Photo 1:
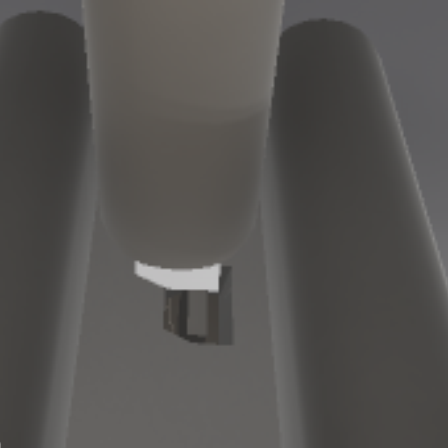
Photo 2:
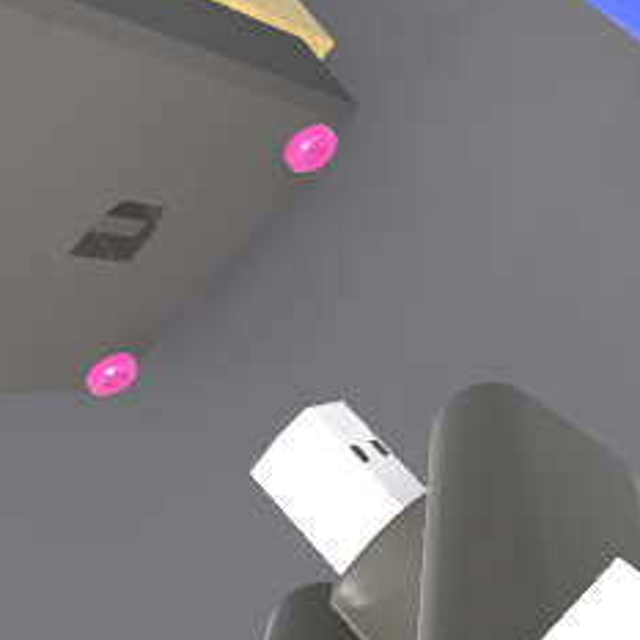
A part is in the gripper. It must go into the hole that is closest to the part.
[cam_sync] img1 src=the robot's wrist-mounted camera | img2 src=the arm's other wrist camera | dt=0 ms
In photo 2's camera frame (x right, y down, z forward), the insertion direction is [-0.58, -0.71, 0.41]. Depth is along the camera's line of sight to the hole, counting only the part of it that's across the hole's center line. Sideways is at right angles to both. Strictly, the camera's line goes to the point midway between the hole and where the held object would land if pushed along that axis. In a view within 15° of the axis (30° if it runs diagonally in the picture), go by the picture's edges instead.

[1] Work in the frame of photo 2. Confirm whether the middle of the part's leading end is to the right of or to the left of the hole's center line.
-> right

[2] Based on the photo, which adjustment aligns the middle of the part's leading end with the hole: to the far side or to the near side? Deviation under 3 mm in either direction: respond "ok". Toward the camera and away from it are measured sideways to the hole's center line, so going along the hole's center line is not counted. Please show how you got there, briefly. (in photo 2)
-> Photo 2: tip at (299, 433), hole at (122, 231)
Photo 1: tip at (177, 245), hole at (198, 302)
Let g be the gap along the axis, d the offset away from photo 2's camera, and s the offset to the right in photo 2
s ≈ 2.9 mm
In photo 2 it looks 22.3 mm out along the axis: 0.84 g + 0.54 d - 0.01 s = 22.3
In photo 1 it looks 3.5 mm out along the axis: 0.28 g + 0.95 d + 0.13 s = 3.5
Solving: g = 30.2 mm, d = -5.6 mm
=> far side
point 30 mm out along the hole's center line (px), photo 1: (235, 213)
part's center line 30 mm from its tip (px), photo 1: (181, 71)
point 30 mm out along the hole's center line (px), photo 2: (283, 472)
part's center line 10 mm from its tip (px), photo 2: (378, 520)
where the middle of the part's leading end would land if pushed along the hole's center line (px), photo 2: (130, 189)
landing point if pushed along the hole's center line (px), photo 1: (150, 330)
